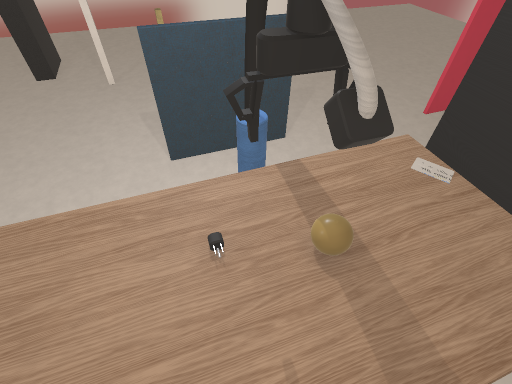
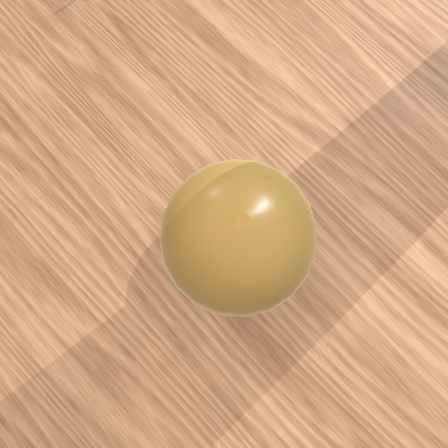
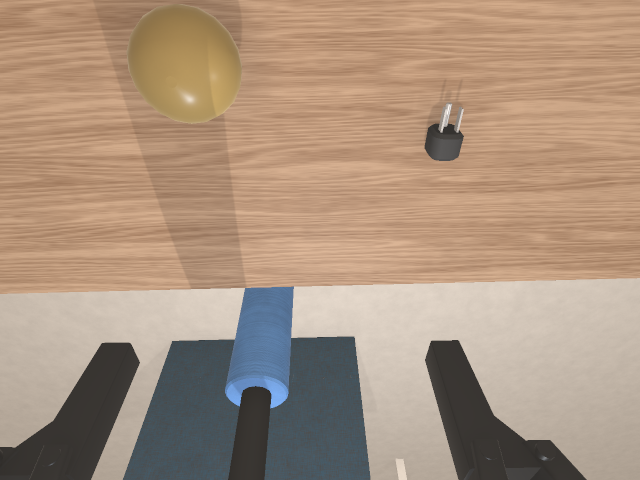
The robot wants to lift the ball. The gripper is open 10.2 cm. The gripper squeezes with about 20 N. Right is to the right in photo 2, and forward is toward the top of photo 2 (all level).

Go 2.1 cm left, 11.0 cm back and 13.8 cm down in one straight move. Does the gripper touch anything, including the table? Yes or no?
No
